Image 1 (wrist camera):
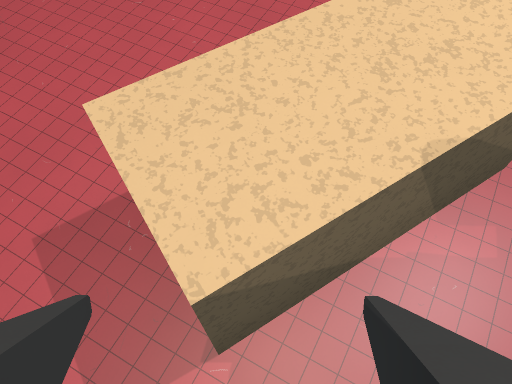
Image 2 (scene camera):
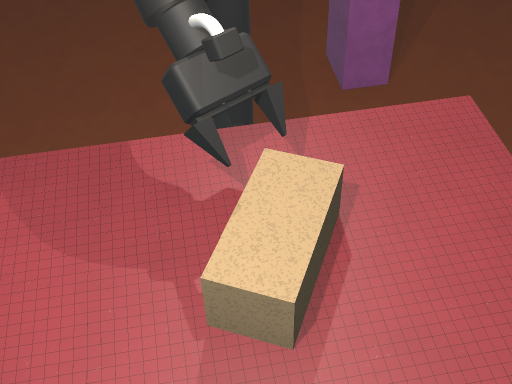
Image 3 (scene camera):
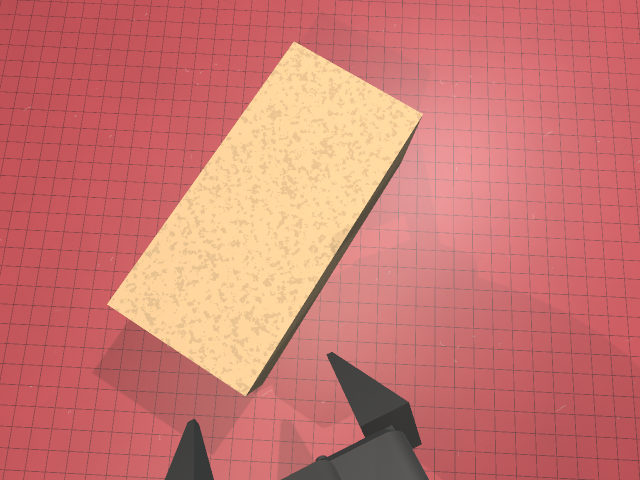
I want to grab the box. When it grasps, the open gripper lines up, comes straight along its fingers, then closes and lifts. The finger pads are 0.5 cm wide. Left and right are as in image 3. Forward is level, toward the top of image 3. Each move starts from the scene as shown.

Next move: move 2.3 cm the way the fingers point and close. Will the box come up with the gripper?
No.

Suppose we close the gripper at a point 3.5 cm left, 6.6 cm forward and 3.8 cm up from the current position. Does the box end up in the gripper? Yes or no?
No

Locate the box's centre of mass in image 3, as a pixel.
[277, 222]
